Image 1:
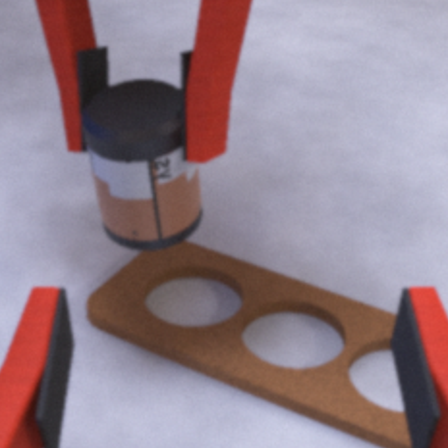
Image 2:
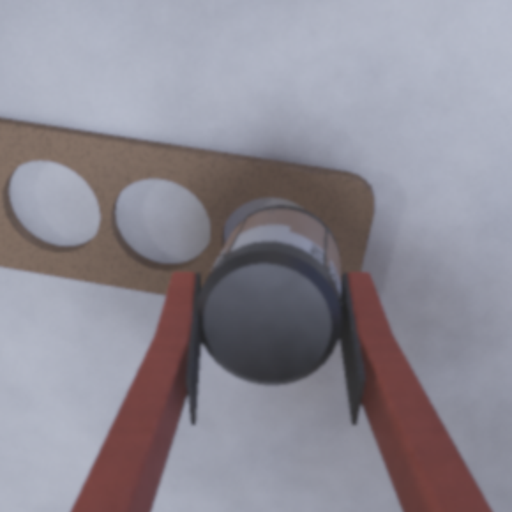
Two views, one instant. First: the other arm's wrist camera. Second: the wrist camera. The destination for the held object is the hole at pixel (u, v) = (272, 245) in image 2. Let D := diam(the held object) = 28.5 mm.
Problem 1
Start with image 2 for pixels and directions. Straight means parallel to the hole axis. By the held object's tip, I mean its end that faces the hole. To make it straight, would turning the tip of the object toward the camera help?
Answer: Yes

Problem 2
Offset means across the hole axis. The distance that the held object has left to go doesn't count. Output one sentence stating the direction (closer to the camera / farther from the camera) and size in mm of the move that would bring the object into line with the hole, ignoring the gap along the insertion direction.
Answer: Move it 15.9 mm farther from the camera.

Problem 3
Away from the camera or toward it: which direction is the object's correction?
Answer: Away from the camera.

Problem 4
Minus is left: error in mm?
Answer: 3.5 mm

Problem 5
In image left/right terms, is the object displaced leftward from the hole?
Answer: No
